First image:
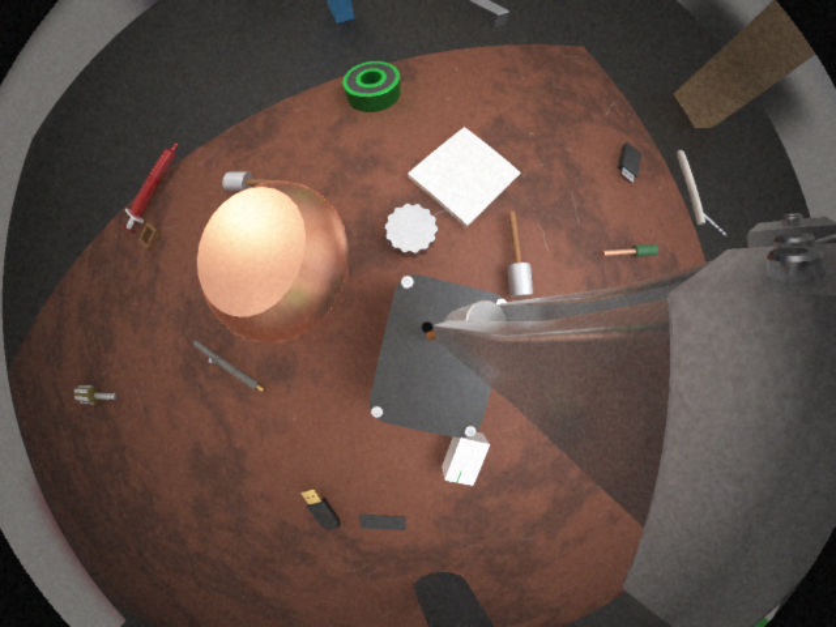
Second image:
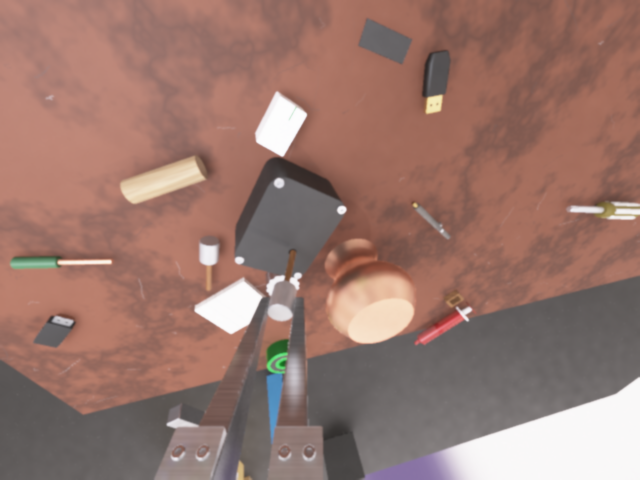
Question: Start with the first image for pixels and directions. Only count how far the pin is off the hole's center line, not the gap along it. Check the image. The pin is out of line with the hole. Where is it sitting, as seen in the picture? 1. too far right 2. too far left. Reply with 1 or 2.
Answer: 1
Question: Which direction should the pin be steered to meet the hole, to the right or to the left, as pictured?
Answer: It should be steered to the left.
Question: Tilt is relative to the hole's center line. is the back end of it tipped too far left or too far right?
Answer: right
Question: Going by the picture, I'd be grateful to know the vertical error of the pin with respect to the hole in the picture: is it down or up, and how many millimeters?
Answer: Down, 4.3 mm
